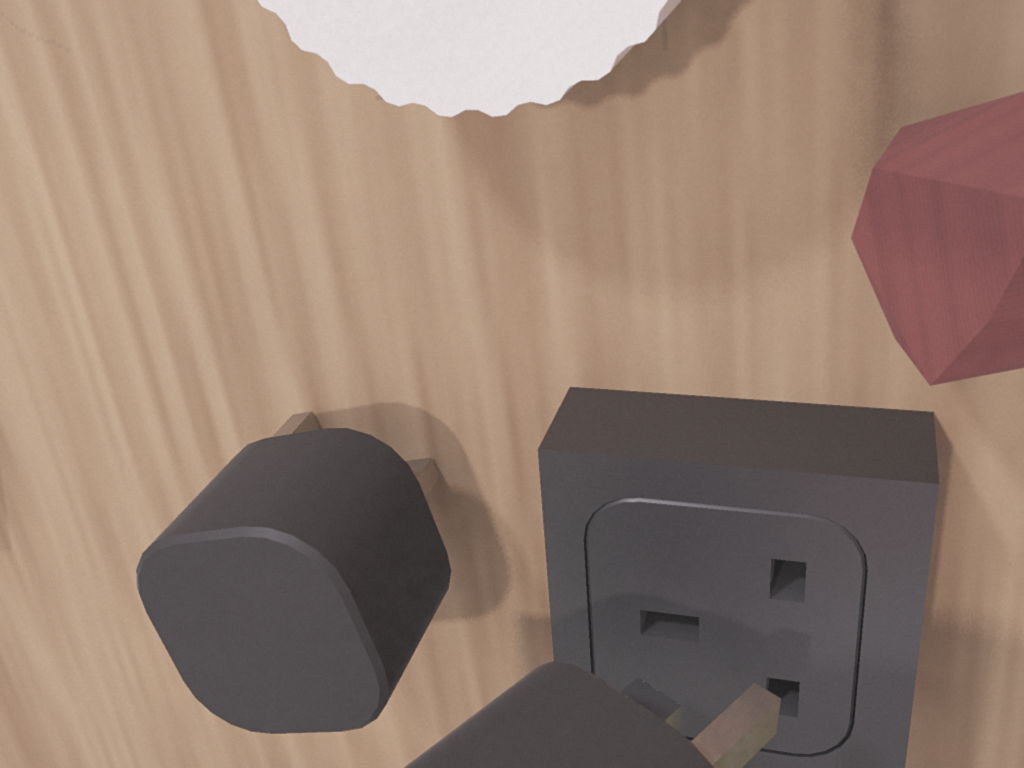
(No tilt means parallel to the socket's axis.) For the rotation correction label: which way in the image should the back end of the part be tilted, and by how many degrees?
Right, 28°

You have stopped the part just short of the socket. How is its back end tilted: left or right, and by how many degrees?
Left, 28°

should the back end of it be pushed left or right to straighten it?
right

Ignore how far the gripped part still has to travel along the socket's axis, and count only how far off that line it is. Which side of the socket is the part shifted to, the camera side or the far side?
The far side, 5 mm.

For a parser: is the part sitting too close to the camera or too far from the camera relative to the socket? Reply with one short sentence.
It is too far from the camera.

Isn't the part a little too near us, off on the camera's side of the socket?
No

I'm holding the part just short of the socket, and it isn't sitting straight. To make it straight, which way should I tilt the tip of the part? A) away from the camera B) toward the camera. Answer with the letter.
A

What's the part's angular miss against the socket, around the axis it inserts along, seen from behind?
4 degrees clockwise
